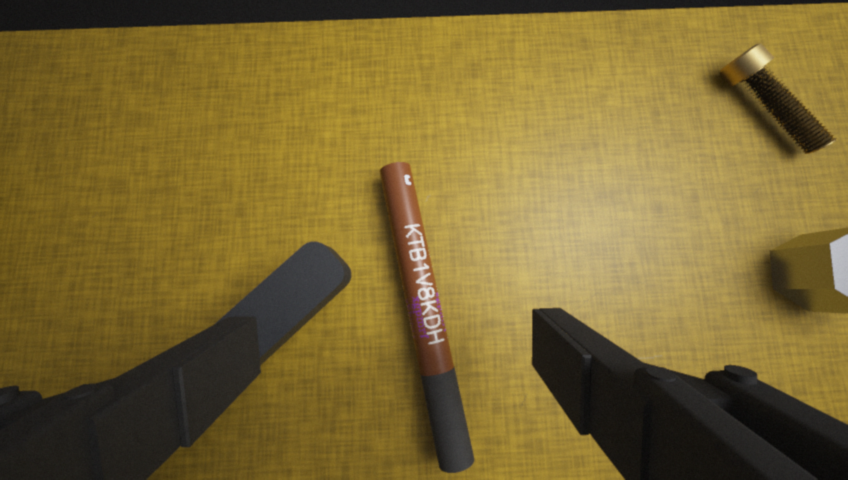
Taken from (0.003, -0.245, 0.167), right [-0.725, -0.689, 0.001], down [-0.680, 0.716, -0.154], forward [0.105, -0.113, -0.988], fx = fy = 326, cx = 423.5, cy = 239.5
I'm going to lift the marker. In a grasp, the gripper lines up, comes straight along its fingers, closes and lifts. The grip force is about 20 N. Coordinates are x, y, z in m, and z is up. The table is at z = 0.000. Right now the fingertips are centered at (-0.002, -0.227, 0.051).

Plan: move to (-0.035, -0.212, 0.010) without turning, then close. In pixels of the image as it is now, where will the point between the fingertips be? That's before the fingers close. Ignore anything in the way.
(433, 402)

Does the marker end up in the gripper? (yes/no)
yes

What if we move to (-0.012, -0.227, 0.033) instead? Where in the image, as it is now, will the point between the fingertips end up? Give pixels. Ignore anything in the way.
(417, 351)

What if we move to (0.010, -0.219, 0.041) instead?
(361, 329)

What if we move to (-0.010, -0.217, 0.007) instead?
(403, 354)

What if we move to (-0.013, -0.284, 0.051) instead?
(530, 242)

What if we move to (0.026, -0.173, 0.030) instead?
(256, 384)

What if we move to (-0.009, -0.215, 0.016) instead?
(396, 359)

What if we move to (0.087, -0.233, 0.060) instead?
(224, 147)

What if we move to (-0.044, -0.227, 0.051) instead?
(487, 432)
